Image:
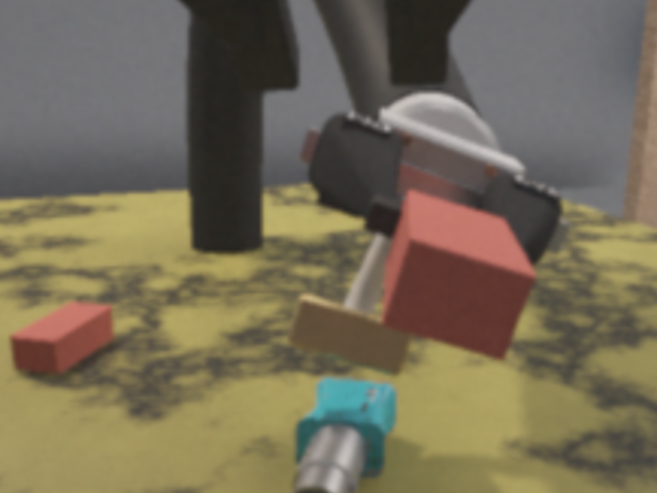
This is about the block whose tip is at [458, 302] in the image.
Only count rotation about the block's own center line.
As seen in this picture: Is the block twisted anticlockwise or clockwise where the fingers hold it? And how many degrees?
Anticlockwise, 3 deg
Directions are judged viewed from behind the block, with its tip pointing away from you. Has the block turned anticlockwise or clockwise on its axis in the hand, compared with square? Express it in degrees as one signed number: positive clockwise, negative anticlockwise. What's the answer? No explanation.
3
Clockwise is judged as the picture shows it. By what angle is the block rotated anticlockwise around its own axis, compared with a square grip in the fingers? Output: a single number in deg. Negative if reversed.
3
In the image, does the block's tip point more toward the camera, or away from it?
Toward
